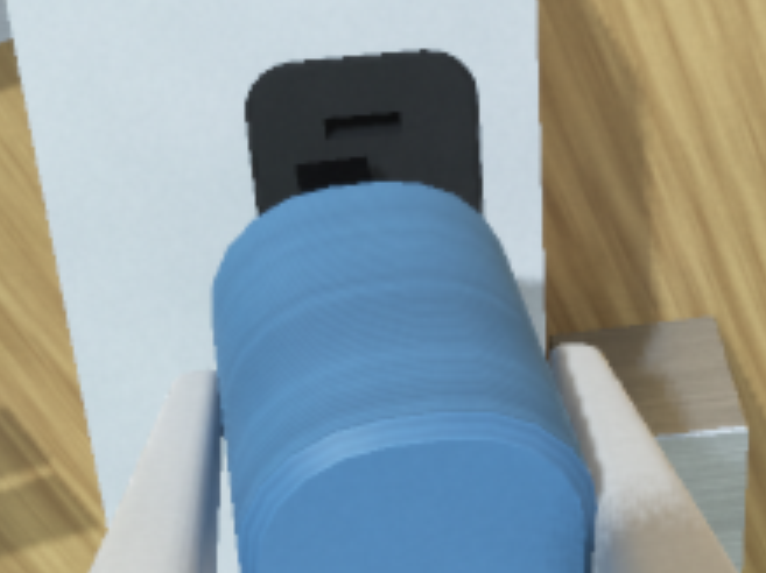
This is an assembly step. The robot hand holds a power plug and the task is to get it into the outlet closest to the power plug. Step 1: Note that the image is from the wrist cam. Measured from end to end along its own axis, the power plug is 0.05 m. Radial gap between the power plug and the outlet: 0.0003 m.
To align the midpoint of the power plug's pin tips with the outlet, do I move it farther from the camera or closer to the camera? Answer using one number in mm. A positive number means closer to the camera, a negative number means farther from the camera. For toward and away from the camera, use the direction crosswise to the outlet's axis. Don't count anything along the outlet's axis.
2.8
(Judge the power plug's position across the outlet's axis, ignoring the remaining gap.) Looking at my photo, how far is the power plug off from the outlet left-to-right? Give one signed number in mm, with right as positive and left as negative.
-3.1 mm
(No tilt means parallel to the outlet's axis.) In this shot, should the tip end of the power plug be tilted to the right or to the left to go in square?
It should be tilted to the right.
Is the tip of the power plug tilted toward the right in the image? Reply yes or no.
no
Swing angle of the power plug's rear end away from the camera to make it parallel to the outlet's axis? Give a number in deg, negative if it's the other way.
-6
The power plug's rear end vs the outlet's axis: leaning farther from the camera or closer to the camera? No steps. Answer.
Farther
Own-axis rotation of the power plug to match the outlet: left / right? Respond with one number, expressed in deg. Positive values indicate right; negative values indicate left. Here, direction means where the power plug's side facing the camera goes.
-1
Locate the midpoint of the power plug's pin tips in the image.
(335, 227)
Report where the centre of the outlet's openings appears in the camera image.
(368, 191)
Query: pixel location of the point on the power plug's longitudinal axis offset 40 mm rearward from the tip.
(402, 509)
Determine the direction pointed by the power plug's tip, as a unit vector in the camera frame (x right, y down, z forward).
[-0.11, -0.60, 0.79]
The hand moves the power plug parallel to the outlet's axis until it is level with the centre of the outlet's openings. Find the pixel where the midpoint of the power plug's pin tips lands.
(335, 221)
